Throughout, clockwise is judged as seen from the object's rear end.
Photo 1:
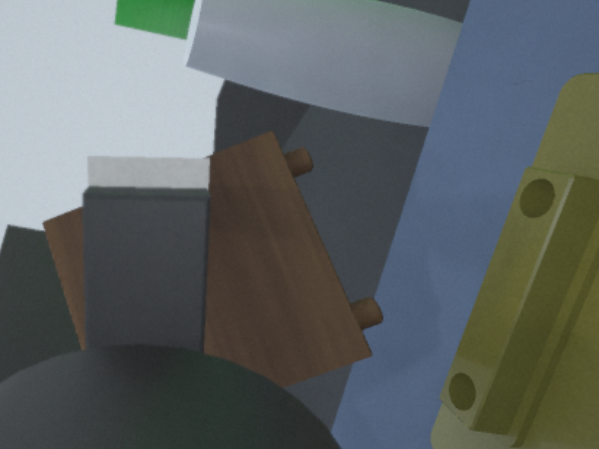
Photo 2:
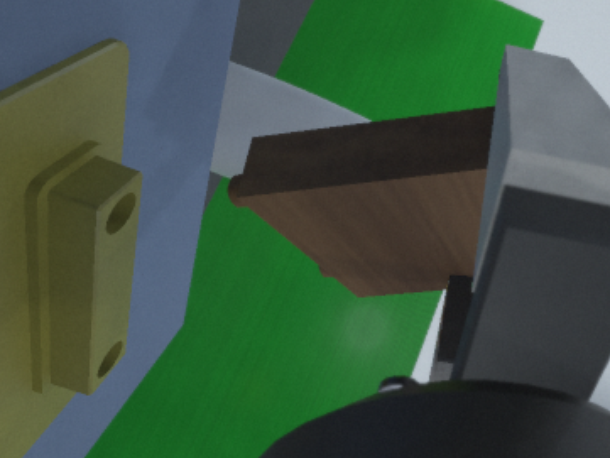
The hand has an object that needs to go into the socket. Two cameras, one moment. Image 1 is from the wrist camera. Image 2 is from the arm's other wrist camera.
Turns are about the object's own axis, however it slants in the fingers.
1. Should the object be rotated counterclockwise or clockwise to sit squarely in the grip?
clockwise
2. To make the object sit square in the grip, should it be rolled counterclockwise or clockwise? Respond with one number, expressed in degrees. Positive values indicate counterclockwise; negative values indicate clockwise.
-26
